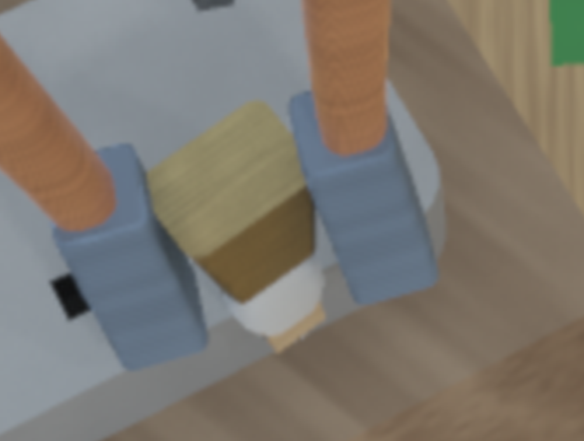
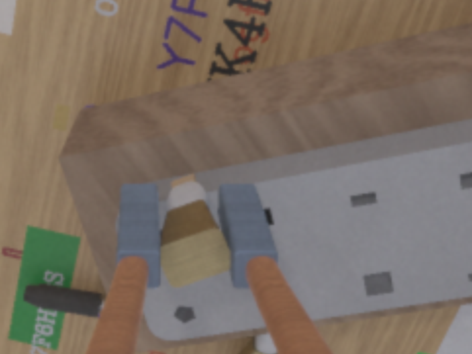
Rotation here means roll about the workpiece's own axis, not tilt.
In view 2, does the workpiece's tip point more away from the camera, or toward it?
away
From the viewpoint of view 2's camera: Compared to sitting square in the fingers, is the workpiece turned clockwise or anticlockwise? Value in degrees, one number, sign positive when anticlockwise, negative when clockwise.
23
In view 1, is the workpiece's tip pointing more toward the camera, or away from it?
away
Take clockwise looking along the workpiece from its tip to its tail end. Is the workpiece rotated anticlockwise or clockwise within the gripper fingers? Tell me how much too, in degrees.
clockwise, 23°
